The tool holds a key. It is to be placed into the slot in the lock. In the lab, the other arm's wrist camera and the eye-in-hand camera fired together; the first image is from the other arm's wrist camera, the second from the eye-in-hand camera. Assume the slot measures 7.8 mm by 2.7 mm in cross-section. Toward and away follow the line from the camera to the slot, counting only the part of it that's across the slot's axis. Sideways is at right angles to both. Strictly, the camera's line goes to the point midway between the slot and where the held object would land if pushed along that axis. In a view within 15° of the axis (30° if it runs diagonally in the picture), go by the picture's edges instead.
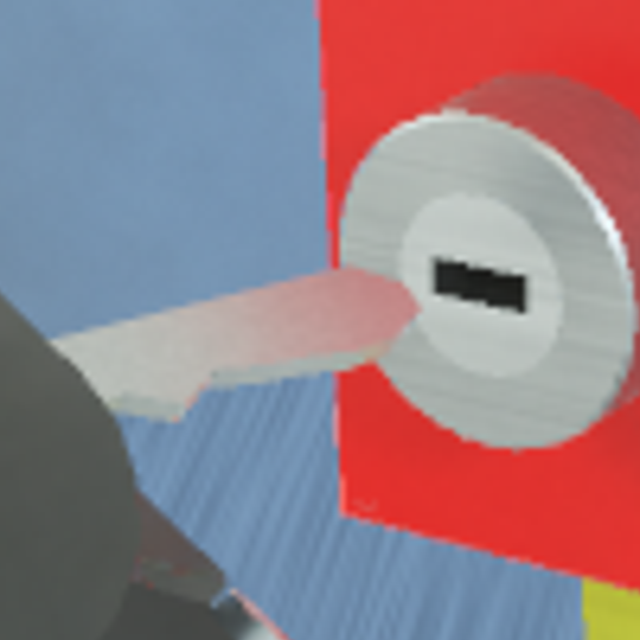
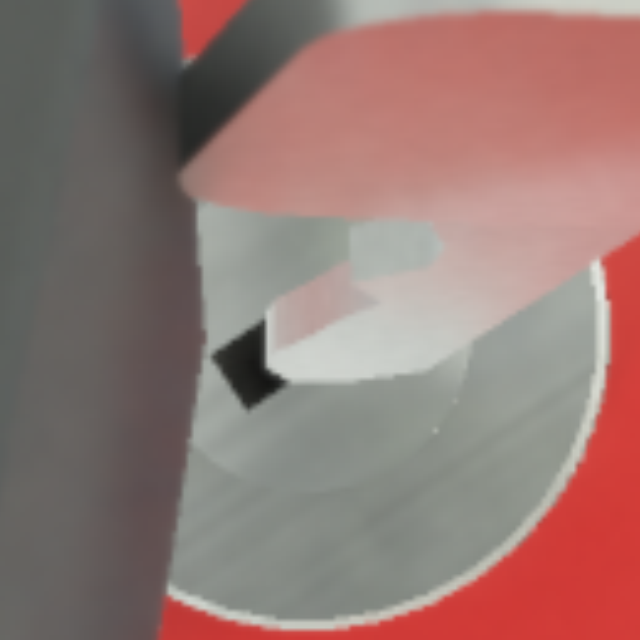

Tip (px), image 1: (409, 305)
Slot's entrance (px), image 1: (480, 285)
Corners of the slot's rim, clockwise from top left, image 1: (432, 255), (528, 276), (529, 314), (433, 293)
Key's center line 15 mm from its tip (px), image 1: (219, 354)
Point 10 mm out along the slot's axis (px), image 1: (395, 335)
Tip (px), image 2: (315, 355)
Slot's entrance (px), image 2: (309, 329)
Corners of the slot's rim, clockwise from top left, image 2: (209, 355), (370, 246), (409, 303), (247, 412)
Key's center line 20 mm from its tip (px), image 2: (451, 257)
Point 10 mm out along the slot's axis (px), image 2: (289, 322)
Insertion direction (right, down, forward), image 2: [-0.01, 0.08, 1.00]
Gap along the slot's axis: 8.3 mm
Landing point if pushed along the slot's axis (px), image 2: (330, 359)
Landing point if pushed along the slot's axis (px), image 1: (479, 264)
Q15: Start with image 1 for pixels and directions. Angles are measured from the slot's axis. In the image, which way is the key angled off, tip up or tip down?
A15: Tip down
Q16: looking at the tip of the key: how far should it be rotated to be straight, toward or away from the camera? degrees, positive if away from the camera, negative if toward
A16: +14.4°
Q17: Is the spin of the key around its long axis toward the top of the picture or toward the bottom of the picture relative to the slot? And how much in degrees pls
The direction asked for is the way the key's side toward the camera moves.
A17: 34.1° down
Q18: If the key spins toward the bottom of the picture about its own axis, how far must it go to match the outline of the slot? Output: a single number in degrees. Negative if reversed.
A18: -34.1
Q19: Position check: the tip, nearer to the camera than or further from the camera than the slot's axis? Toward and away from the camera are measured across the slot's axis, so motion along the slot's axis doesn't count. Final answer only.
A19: Nearer
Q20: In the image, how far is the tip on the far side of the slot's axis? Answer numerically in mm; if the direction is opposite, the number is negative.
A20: -0.8
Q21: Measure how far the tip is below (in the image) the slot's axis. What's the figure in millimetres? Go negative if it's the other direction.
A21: -1.2
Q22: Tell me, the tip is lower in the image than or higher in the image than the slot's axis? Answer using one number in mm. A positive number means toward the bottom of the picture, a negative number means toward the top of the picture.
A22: -1.2
